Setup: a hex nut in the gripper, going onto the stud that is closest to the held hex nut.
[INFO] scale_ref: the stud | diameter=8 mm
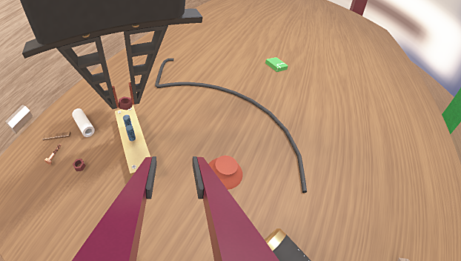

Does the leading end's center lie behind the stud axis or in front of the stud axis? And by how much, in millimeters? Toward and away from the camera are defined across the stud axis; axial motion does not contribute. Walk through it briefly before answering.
Leading end at (125, 106), stud at (126, 116)
Gap along the axis ≈ 17.2 mm
Pushed straight on, it lands at (128, 117)
Its miss has a component of 1.5 px toward the viewer
Scale that way ≈ 0.62 px/mm
Offset = 1.5 / 0.62 = 2.4 mm
Answer: in front, 2.4 mm
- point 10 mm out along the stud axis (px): (124, 110)
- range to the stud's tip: 24.3 cm
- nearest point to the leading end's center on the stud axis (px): (122, 105)
